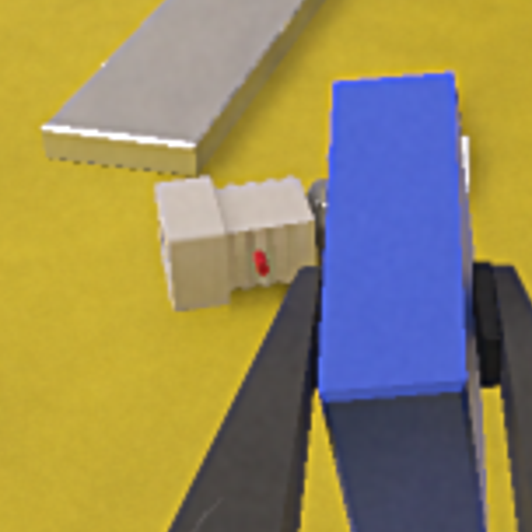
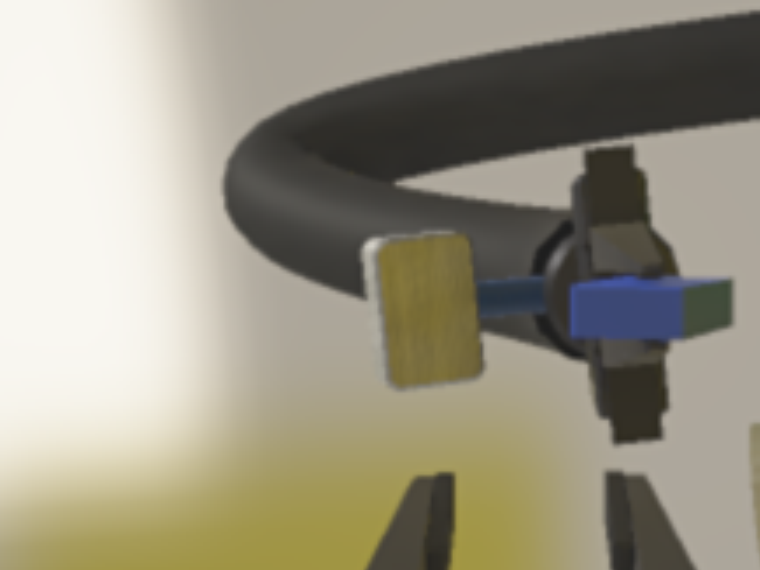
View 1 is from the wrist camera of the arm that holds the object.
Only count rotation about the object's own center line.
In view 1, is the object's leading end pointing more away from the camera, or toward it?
away

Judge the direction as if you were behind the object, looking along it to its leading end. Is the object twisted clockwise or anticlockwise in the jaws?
anticlockwise

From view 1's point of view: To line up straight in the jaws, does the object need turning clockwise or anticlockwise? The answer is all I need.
clockwise
